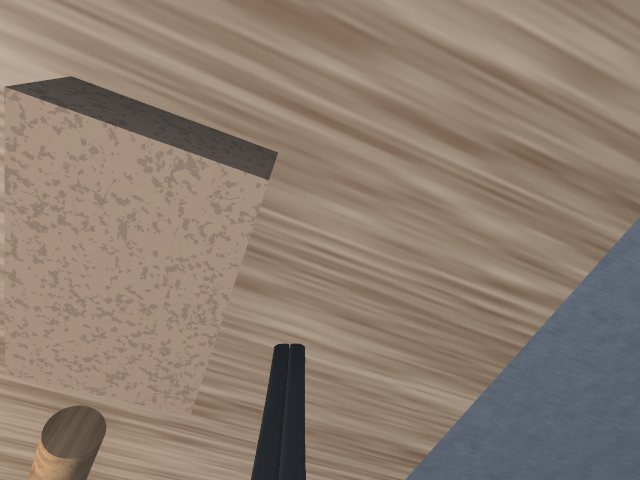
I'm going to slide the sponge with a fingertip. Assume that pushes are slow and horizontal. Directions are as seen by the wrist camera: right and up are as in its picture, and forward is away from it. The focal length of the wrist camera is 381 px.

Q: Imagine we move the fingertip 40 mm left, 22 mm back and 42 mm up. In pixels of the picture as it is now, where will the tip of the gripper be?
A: (155, 238)

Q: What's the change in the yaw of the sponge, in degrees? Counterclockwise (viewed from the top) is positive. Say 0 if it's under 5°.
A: 28
